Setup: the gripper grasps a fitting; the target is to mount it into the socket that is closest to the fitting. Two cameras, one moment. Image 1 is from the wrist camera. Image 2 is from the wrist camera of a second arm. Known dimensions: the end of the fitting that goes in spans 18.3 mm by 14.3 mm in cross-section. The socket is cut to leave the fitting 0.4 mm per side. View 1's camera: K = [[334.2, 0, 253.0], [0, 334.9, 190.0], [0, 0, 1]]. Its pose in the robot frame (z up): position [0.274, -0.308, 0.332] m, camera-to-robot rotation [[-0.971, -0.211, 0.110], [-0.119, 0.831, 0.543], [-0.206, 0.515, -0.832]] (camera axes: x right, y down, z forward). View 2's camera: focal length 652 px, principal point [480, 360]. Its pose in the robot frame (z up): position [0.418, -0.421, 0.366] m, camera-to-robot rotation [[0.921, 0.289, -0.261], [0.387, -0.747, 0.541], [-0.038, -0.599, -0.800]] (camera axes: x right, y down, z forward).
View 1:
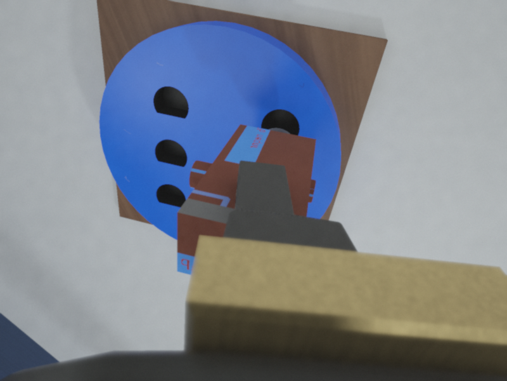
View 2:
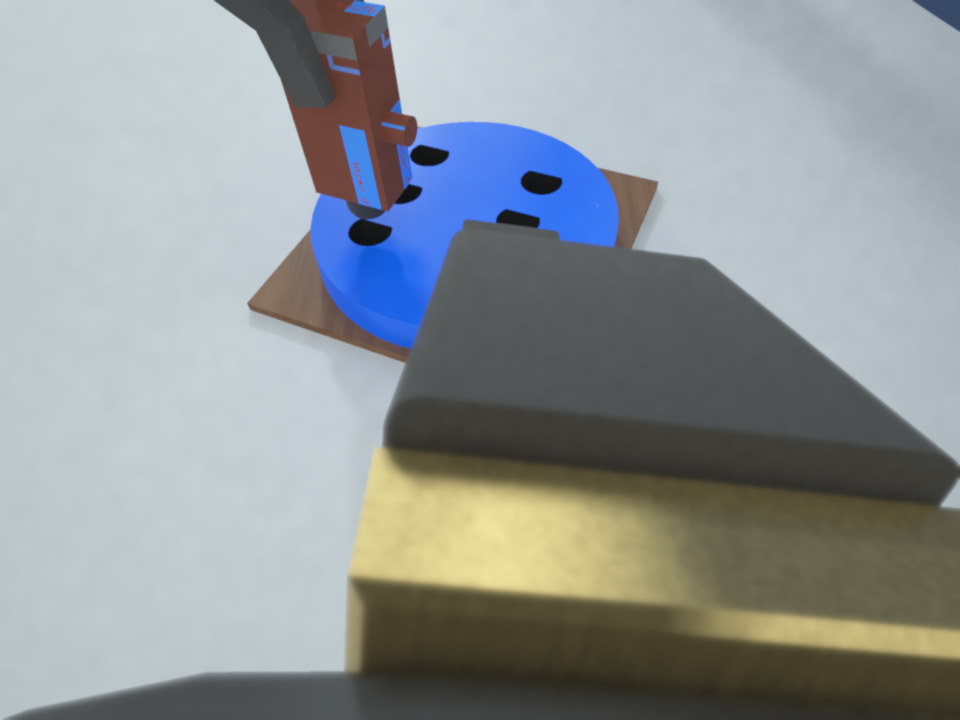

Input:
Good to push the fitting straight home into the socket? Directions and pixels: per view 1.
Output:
No. Move the fitting 0.0015 m to the left and 0.0042 m nearer to the camera. Then guide it straight in.
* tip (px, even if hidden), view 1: [277, 144]
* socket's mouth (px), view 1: [280, 128]
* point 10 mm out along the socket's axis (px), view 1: [277, 136]
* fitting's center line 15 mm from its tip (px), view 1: [272, 157]
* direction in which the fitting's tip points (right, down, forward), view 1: [0.20, -0.50, 0.84]
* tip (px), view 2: [369, 207]
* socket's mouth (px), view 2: [370, 230]
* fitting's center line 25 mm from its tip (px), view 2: [358, 157]
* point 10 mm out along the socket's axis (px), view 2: [366, 212]
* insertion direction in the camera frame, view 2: [0.04, 0.60, 0.80]
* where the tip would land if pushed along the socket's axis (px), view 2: [373, 223]
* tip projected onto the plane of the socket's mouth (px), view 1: [280, 136]
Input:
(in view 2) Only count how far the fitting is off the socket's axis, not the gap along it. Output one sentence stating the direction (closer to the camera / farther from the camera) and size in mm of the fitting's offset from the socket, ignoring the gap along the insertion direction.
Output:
The fitting is 4.0 mm farther from the camera.
